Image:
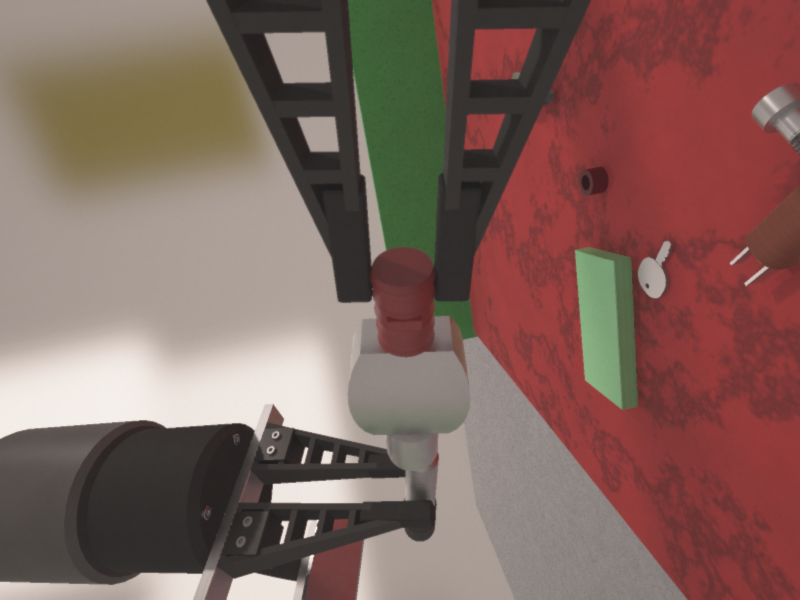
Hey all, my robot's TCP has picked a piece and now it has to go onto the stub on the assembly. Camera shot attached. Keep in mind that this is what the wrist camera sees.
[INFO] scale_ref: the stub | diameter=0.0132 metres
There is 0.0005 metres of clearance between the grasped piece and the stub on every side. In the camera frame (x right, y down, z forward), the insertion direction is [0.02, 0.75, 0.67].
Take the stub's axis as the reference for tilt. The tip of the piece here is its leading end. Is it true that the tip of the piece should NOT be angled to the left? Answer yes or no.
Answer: no
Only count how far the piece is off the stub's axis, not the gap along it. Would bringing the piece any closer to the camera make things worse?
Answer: Yes
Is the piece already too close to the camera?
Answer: Yes
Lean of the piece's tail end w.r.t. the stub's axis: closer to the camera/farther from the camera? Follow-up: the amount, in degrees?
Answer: Closer, 3 deg
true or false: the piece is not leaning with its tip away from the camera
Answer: false
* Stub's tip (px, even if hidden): [422, 453]
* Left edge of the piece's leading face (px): [387, 445]
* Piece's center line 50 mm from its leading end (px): [407, 363]
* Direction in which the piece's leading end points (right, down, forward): [0.05, 0.72, 0.70]
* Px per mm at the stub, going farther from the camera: 2.4
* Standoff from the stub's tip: 10 mm
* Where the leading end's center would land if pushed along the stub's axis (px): [412, 460]
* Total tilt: 3 deg
